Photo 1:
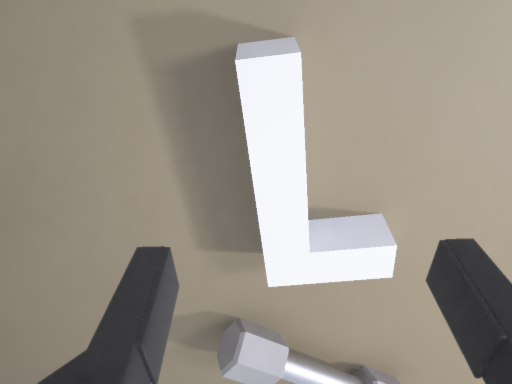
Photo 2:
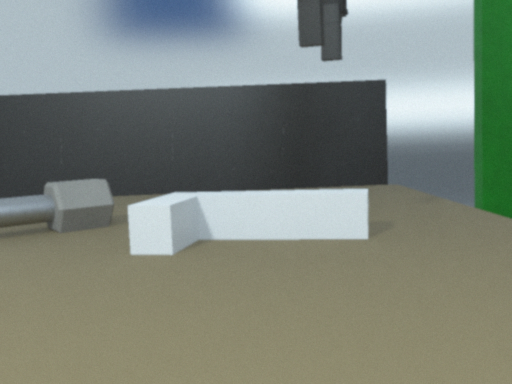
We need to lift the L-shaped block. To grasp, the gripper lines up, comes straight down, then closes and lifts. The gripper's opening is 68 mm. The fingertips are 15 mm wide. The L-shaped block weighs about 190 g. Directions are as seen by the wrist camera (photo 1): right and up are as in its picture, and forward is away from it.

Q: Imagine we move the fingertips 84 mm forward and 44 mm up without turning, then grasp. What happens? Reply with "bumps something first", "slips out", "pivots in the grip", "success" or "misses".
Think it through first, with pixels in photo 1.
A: Open fingertips: (214, 144) and (349, 140)
Their height above the table: 38 mm
Way in: clear.
Between the pads: nothing. They close 5 mm short of it.
Answer: misses

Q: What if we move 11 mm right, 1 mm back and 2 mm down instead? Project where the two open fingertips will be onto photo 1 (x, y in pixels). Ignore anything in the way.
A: (215, 275) and (474, 269)

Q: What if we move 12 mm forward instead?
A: (184, 258) and (411, 252)

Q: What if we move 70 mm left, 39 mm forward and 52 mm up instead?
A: (15, 106) and (193, 100)

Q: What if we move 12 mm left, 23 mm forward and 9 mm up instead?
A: (155, 225) and (360, 220)
